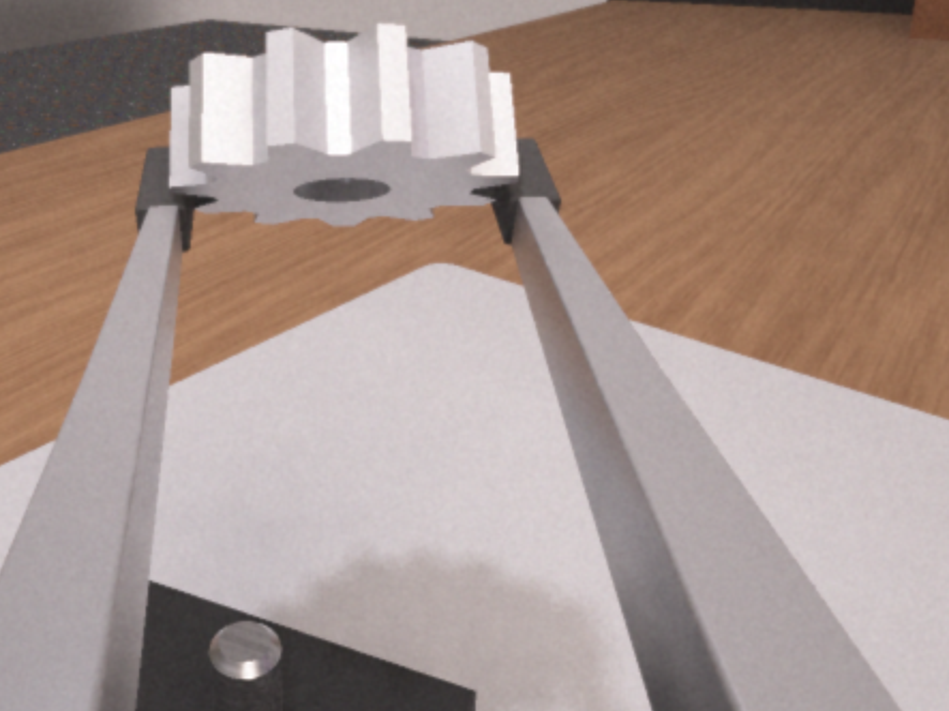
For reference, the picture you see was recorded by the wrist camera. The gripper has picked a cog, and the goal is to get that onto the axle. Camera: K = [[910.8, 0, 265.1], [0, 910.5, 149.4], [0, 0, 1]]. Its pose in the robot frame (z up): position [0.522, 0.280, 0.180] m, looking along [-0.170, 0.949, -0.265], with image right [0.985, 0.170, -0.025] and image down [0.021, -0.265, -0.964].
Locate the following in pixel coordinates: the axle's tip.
(245, 641)
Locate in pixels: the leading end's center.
(341, 190)
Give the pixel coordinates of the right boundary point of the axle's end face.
(271, 640)
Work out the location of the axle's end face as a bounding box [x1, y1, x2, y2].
[218, 621, 271, 662]
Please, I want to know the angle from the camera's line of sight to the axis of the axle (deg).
46 degrees
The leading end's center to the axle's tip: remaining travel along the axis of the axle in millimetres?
87 mm
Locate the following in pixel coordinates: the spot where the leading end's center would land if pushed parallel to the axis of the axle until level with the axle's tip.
(343, 636)
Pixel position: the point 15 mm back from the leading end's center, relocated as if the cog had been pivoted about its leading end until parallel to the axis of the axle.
(341, 99)
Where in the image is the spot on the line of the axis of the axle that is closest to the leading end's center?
(227, 194)
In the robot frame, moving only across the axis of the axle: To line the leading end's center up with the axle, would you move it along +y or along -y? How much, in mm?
-y, 4 mm
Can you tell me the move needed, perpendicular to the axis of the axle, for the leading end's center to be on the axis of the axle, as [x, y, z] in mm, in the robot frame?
[-18.0, -3.7, 0.0]
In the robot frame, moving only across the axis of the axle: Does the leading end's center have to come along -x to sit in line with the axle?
yes
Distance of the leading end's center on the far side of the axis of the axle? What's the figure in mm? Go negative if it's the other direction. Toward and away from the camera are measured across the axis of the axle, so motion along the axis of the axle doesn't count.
1
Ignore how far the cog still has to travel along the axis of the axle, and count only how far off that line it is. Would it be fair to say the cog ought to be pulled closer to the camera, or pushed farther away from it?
pulled
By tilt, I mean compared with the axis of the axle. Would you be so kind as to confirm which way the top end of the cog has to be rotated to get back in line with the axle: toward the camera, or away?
Toward
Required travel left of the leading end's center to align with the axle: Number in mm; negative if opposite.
18
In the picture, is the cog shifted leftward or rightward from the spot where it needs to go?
It's shifted rightward.
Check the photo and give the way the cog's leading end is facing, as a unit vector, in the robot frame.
[0.08, -0.53, -0.85]
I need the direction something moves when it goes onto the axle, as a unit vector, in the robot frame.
[0.00, 0.00, -1.00]
